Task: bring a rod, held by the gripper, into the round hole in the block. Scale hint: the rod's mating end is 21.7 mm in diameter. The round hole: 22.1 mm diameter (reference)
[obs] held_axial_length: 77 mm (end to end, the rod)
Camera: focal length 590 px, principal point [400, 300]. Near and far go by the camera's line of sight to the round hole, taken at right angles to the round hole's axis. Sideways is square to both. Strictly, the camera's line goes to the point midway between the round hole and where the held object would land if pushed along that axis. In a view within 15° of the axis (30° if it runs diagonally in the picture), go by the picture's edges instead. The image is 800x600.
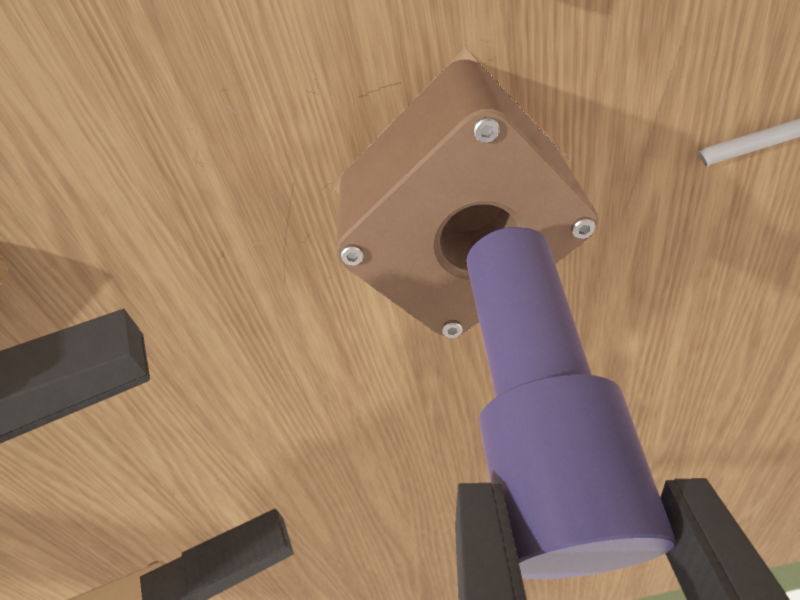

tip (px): [506, 249]
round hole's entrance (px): [480, 242]
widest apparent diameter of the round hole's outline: 80 px
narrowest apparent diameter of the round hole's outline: 65 px
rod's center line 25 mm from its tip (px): [527, 328]
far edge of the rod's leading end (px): [512, 268]
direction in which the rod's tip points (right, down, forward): [-0.10, -0.81, 0.58]
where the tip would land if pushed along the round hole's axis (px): [500, 233]
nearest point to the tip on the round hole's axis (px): [485, 259]
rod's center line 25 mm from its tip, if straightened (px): [526, 309]
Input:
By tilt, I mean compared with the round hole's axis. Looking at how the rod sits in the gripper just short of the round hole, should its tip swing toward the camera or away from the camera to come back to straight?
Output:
Its tip should swing 16° away from the camera.
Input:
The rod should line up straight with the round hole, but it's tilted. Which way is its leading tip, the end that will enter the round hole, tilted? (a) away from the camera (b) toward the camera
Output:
b
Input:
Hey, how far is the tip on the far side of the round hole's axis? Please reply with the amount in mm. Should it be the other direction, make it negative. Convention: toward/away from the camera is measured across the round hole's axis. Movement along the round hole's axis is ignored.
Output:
-1
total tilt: 16°
